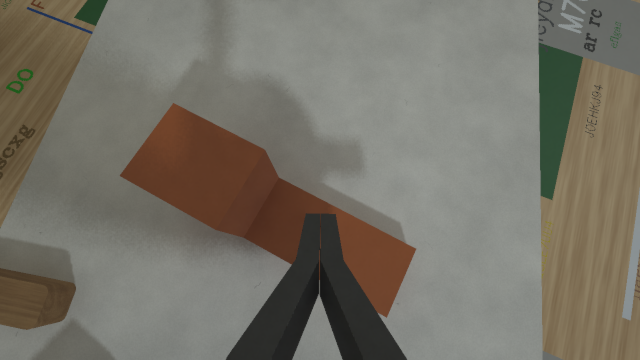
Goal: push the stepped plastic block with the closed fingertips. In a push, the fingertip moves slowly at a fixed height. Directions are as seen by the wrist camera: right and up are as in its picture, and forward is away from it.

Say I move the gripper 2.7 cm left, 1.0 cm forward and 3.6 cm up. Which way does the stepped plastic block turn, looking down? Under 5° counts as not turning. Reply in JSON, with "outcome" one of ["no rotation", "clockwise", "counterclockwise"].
{"outcome": "counterclockwise"}

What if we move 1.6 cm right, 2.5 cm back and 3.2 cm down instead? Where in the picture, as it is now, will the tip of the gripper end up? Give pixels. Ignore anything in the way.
[367, 341]

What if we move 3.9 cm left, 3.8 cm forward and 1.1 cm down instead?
[248, 238]

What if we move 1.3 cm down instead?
[320, 262]

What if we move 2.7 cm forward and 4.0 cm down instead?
[320, 301]

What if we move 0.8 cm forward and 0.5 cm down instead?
[320, 240]
